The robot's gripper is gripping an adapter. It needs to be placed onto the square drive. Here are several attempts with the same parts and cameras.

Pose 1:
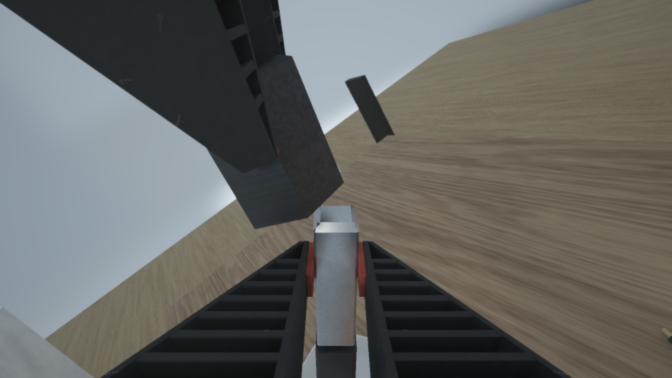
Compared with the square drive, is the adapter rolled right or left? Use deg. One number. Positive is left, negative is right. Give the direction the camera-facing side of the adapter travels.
10
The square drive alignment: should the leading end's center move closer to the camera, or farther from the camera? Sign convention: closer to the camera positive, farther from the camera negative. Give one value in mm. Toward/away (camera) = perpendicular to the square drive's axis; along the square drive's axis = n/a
2
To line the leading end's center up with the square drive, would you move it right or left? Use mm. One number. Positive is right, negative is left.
12
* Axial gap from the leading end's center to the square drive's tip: 5 mm

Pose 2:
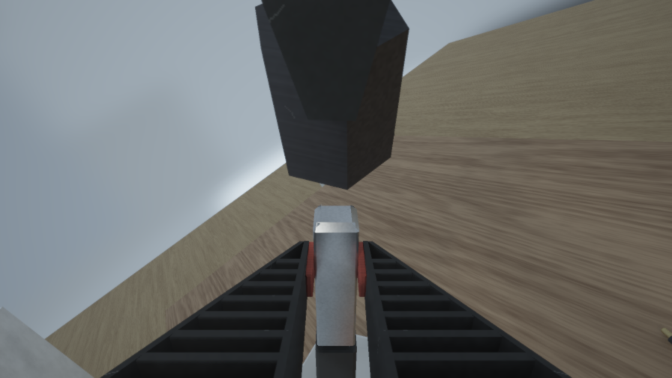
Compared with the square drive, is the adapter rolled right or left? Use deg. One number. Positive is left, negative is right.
19
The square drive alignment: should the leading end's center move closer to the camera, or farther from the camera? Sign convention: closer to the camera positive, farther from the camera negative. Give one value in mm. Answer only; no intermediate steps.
3
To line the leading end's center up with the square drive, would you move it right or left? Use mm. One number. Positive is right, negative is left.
0
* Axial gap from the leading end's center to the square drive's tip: 20 mm

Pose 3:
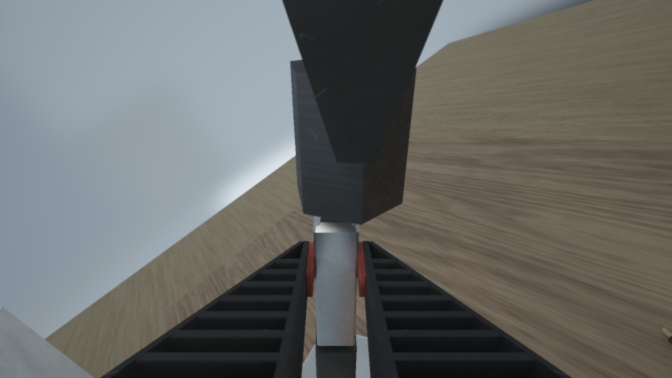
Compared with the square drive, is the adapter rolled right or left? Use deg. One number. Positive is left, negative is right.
19
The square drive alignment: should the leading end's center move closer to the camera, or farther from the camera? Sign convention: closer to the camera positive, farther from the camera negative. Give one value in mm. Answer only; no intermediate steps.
0
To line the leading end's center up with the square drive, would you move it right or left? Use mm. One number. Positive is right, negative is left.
-3
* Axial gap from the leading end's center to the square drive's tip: 6 mm

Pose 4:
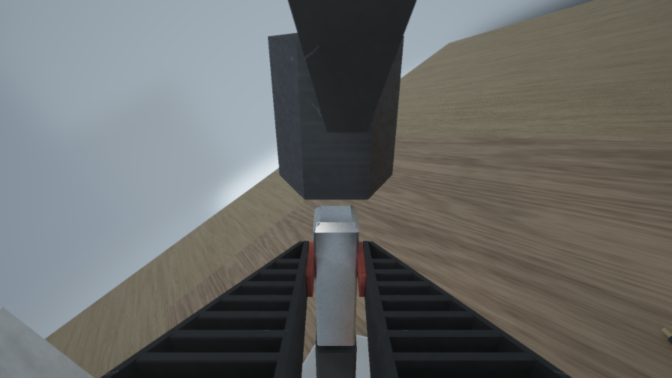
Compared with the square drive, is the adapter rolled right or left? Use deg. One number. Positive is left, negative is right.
0
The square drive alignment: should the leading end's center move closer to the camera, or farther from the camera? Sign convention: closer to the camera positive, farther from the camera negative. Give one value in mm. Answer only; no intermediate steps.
0
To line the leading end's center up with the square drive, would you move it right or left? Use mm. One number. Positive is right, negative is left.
0
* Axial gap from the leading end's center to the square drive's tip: 12 mm

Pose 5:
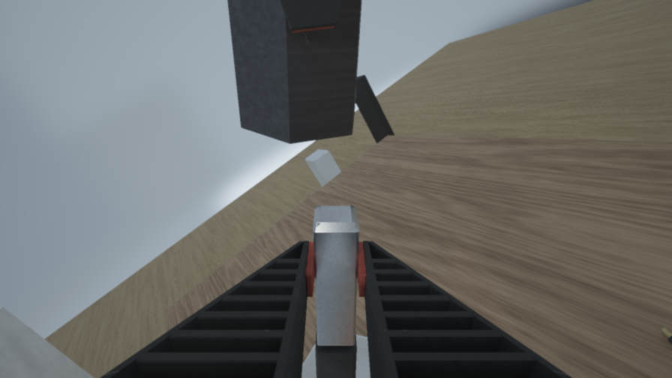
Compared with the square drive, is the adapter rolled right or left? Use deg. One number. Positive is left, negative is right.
-25
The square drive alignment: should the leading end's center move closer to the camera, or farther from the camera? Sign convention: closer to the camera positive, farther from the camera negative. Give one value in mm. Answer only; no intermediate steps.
2
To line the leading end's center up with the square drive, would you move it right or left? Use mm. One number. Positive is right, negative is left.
9
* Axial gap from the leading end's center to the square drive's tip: 27 mm

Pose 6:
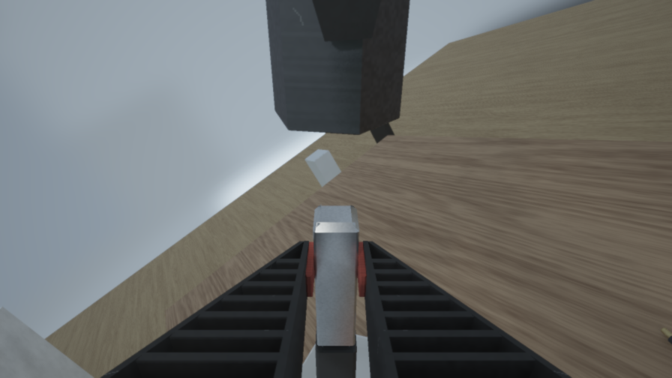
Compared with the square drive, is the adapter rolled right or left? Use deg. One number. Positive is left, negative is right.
12
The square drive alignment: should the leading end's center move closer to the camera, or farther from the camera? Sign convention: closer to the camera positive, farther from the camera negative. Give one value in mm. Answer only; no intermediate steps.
-3
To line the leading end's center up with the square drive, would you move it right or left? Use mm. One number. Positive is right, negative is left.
0
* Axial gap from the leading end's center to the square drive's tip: 29 mm

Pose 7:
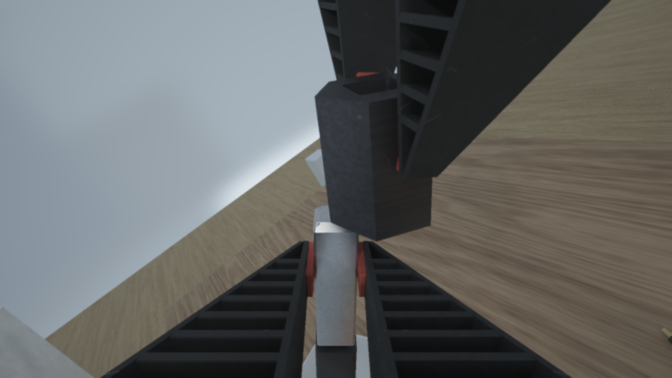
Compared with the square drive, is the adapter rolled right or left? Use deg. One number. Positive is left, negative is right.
-18
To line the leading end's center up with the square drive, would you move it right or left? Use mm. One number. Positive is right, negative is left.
-13
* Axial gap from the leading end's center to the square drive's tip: 2 mm

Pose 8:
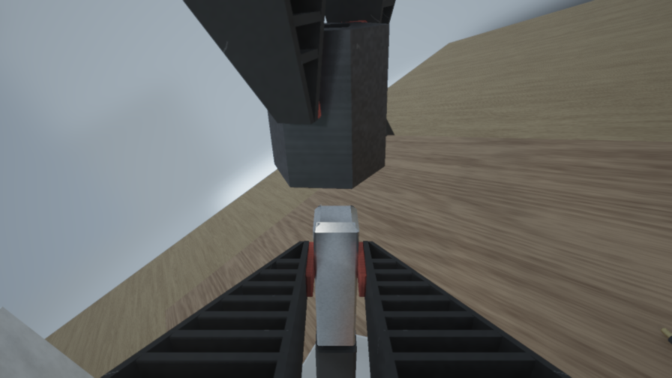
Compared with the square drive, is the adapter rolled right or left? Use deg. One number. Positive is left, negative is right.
7
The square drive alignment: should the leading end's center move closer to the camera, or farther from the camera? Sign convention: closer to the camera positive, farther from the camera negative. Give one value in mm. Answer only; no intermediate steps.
2
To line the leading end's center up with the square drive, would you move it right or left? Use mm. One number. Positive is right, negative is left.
2
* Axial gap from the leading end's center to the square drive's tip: 14 mm
